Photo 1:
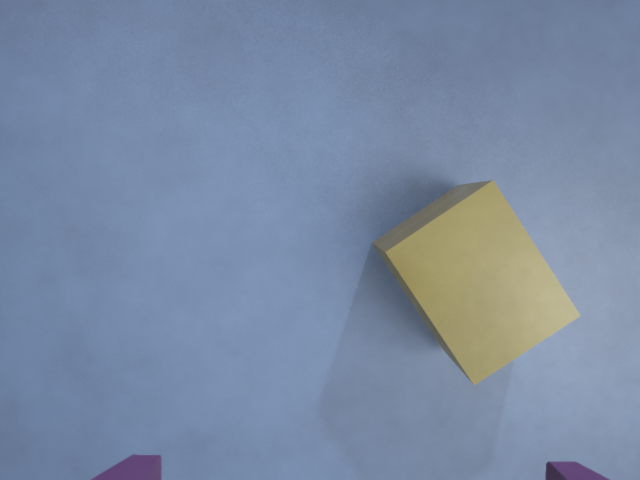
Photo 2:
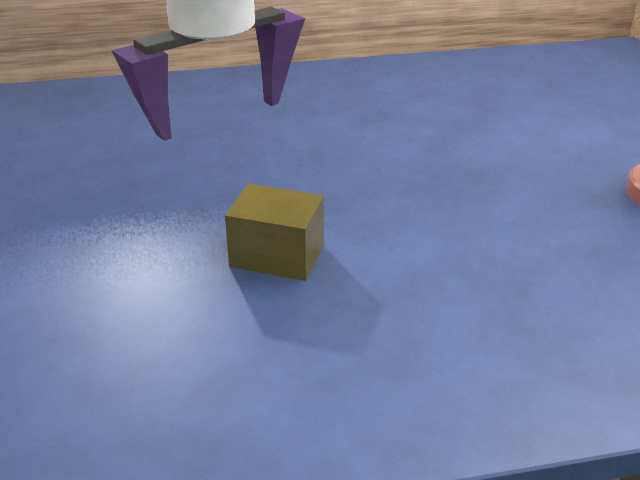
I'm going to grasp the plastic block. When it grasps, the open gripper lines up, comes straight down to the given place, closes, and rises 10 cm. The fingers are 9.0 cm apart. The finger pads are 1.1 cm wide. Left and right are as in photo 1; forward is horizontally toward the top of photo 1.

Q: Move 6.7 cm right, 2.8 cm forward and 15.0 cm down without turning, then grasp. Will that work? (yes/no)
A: yes

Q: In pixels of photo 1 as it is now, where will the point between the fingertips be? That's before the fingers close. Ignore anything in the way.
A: [460, 272]

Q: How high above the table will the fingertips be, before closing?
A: 2.6 cm

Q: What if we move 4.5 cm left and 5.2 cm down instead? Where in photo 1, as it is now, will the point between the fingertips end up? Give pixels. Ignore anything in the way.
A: [208, 396]

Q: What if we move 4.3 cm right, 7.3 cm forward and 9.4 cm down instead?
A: [441, 184]

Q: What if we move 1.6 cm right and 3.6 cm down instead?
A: [397, 414]
